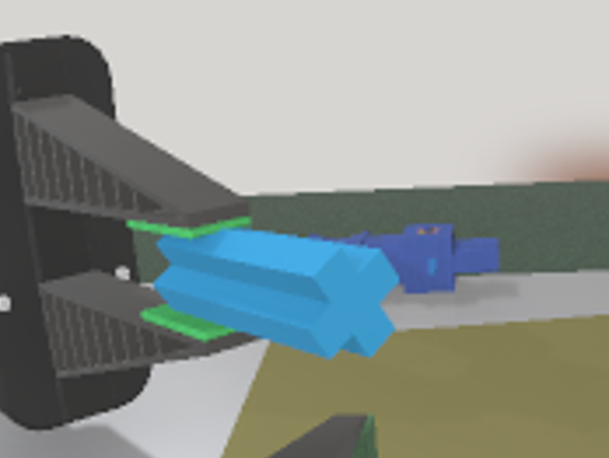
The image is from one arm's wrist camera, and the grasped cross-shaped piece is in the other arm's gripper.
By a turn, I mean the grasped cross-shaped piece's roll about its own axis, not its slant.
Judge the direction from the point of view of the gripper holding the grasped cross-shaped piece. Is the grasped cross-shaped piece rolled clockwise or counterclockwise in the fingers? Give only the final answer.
Clockwise
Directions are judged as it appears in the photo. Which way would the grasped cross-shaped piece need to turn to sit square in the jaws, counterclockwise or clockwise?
Clockwise
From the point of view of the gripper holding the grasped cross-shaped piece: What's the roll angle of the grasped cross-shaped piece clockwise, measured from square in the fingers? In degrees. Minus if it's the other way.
30
